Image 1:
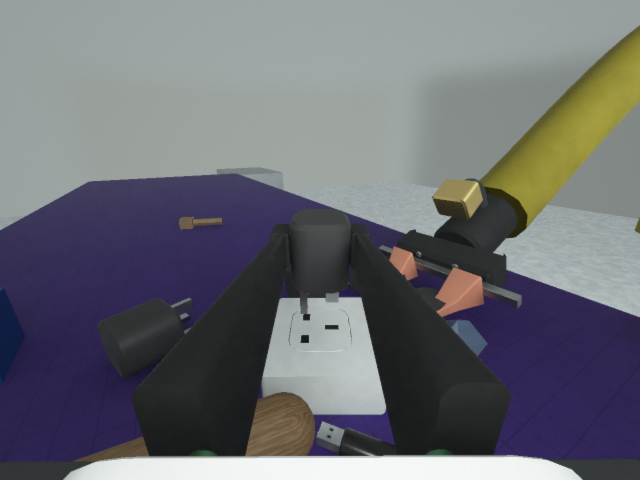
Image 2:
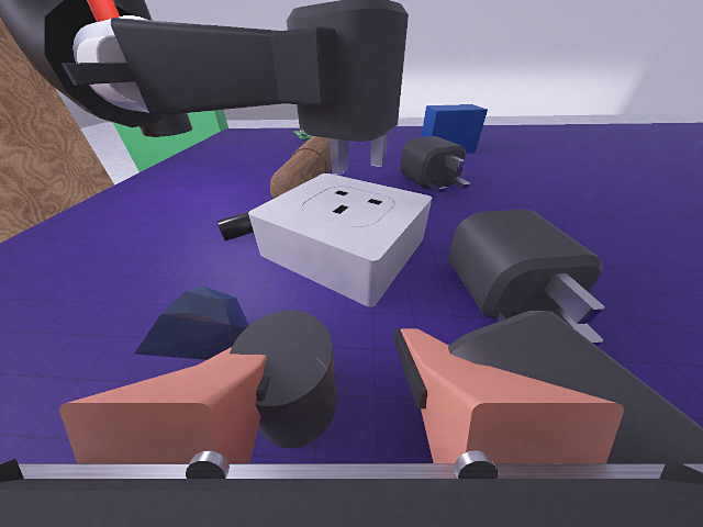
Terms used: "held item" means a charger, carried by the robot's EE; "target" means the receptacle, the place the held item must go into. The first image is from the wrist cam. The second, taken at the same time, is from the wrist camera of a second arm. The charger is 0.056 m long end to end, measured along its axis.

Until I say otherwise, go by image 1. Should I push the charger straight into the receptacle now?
Yes. It's lined up and straight, so slide it straight in.
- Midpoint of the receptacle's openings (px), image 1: (320, 327)
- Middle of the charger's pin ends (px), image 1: (320, 301)
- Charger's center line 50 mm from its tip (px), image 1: (320, 225)
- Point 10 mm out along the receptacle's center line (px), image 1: (320, 314)
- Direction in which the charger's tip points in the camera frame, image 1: [0.00, 0.94, 0.34]
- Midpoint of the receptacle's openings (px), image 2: (348, 203)
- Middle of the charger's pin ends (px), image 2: (348, 167)
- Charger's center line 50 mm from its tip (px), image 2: (346, 29)
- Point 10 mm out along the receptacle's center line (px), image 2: (348, 185)
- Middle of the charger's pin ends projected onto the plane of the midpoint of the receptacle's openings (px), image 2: (349, 203)
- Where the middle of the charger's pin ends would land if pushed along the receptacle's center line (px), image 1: (320, 326)
